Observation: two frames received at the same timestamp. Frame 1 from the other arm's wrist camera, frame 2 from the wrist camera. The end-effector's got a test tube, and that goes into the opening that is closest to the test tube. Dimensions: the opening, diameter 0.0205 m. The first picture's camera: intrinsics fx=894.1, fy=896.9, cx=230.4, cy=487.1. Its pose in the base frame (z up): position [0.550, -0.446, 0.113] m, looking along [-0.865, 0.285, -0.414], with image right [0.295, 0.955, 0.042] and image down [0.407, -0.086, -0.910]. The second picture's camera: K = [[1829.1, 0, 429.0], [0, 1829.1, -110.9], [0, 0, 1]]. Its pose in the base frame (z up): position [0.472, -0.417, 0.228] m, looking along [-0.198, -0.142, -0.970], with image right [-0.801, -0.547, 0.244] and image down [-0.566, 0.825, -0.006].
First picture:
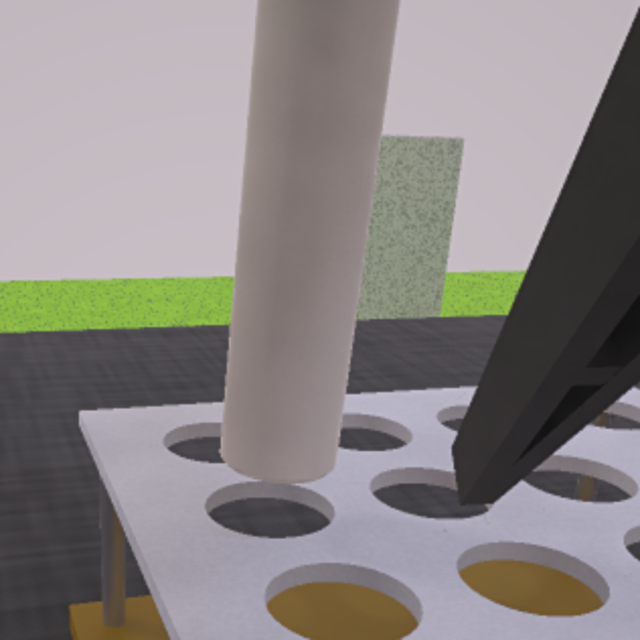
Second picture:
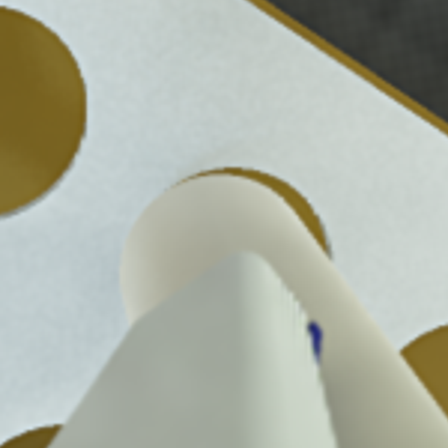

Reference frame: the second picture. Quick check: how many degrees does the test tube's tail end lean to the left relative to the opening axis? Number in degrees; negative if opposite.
+1
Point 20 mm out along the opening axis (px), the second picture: [261, 320]
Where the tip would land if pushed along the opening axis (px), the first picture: [273, 518]
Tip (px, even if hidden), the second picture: [215, 267]

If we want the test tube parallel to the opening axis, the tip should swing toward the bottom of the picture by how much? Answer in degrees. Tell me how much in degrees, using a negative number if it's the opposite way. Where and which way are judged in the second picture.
+2

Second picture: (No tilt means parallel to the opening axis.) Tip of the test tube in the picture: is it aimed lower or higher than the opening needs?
higher
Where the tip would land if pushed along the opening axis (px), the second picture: [202, 248]
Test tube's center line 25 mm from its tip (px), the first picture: [295, 295]

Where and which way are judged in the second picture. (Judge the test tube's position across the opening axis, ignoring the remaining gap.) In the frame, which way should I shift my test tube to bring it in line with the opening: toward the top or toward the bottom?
bottom

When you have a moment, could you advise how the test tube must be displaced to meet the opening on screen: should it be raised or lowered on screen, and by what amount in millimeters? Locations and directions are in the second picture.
Lowered, 3 mm
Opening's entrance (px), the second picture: [229, 273]
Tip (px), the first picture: [277, 462]
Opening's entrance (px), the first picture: [269, 507]
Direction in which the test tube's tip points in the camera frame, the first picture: [-0.08, 0.91, 0.41]
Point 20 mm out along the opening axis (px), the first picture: [277, 386]

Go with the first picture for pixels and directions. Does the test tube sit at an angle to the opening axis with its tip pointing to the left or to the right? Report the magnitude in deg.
2° left

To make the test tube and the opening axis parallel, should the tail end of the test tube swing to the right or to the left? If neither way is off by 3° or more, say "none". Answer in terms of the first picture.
none
